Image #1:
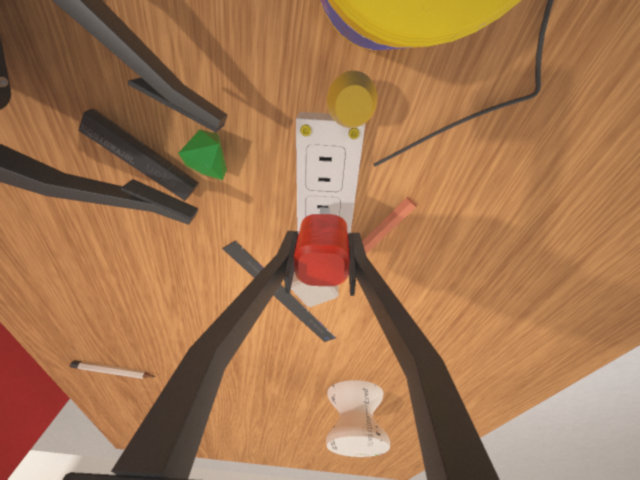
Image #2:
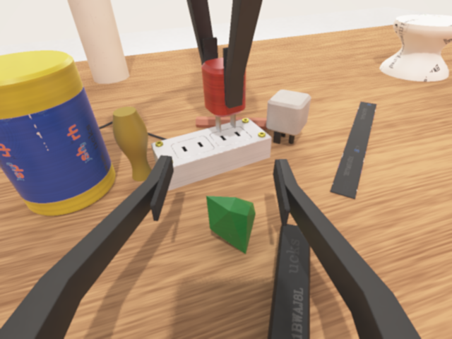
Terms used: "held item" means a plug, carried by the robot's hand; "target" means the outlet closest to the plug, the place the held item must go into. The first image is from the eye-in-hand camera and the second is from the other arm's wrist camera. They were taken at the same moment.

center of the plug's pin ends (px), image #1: (324, 217)
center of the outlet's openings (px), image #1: (322, 215)
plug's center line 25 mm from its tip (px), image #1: (323, 240)
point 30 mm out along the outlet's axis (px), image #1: (320, 242)
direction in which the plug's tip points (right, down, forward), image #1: [0.04, -0.59, 0.81]
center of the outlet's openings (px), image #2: (230, 136)
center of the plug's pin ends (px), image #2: (225, 128)
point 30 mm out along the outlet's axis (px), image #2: (229, 100)
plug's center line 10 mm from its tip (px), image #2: (225, 117)
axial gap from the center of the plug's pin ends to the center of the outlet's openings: 0.6 cm
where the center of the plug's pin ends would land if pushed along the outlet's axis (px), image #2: (226, 135)
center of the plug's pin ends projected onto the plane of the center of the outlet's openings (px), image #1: (325, 212)

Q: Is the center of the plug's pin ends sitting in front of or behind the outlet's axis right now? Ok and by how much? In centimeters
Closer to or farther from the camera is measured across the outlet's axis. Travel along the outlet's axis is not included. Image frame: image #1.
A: 0.3 cm in front

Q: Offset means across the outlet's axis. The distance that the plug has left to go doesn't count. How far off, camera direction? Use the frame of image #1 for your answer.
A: 3 mm too close to the camera.

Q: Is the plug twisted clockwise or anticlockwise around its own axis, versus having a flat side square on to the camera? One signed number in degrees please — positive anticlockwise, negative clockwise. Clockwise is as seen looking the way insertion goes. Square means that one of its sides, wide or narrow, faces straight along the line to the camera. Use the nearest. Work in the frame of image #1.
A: 3

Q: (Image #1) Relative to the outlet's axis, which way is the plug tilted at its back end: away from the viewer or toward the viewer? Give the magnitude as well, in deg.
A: 0°
